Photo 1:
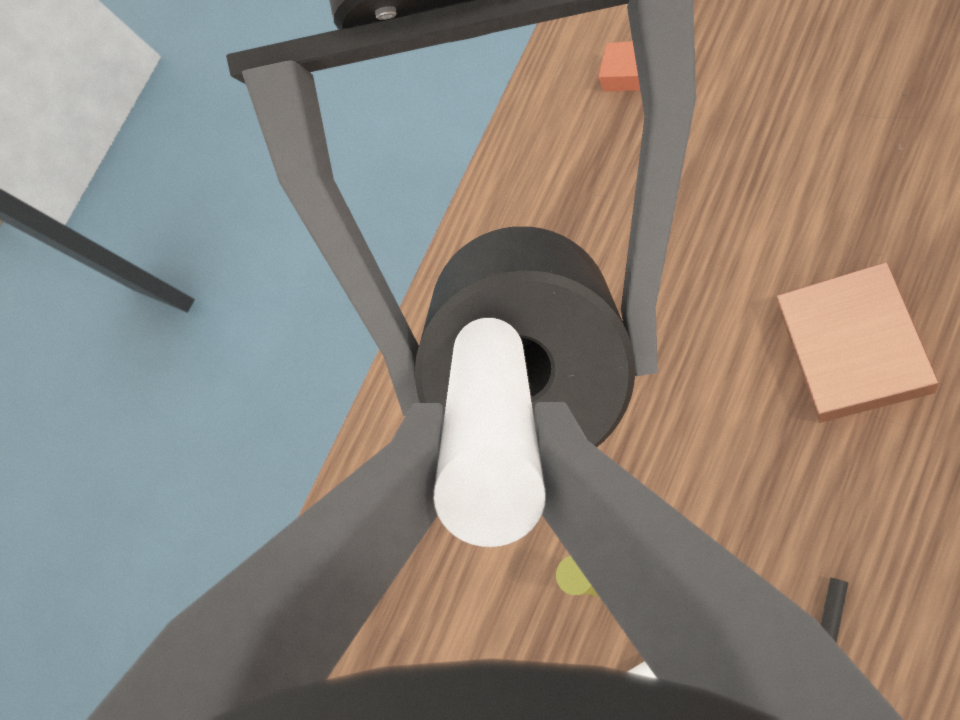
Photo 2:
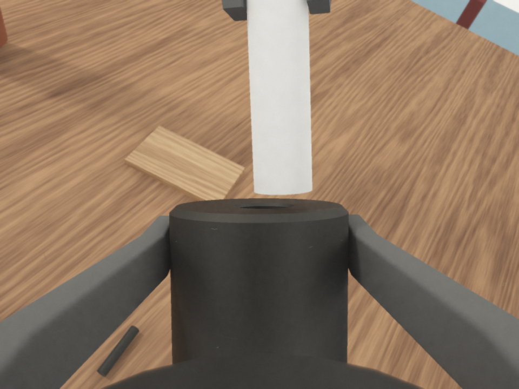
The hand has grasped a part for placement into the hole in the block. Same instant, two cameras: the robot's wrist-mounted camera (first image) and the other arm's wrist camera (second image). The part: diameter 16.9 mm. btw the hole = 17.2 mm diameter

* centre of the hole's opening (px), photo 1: (517, 370)
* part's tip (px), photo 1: (488, 351)
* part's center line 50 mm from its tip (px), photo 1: (489, 431)
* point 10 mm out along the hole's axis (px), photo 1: (517, 387)
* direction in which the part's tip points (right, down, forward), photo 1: [0.01, -0.30, 0.95]
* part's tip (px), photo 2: (283, 190)
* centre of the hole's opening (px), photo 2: (263, 205)
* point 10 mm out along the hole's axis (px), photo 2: (263, 173)
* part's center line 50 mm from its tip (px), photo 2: (277, 10)
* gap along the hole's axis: 0.0052 m
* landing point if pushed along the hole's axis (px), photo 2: (283, 208)
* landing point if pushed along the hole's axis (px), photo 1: (488, 343)

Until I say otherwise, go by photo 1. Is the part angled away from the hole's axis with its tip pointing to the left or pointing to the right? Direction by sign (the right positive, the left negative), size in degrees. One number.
-1

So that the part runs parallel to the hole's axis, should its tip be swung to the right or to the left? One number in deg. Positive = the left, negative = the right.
-1

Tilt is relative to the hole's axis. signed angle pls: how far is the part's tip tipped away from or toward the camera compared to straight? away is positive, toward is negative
+5°

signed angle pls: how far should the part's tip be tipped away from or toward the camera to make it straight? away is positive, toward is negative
-5°

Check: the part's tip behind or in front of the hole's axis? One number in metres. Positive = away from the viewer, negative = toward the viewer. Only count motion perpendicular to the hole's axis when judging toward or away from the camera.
-0.0073

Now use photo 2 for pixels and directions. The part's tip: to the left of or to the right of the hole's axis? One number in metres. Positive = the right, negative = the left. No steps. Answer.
+0.0059

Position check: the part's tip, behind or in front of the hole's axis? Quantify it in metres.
in front, 0.0083 m
